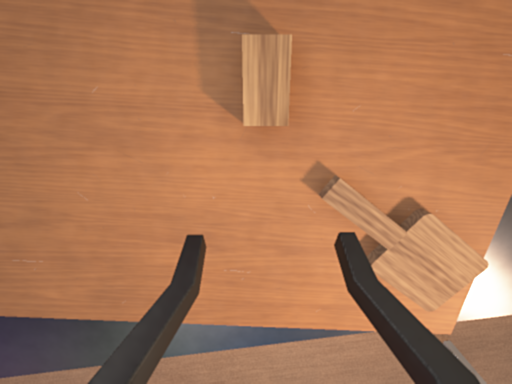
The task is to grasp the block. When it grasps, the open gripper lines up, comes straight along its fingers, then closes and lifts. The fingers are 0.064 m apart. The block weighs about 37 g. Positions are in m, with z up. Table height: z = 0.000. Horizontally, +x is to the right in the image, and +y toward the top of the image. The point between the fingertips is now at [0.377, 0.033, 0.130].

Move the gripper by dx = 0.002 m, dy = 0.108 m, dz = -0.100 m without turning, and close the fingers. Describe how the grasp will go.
The fingers miss it, and close on air.

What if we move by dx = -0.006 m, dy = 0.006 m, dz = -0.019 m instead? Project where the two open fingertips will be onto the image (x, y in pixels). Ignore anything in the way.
[200, 215] and [316, 213]

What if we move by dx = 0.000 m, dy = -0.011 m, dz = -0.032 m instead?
[215, 229] and [317, 228]

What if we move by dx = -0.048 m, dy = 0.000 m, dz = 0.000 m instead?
[106, 242] and [238, 239]

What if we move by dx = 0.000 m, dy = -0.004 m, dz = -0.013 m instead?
[210, 236] and [327, 234]

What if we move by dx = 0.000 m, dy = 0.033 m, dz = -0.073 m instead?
[220, 149] and [308, 148]

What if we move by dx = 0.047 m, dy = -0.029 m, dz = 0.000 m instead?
[297, 289] and [417, 287]

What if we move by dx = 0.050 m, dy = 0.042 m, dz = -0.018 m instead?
[305, 148] and [431, 146]

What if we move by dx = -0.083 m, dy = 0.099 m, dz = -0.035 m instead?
[34, 27] and [165, 26]
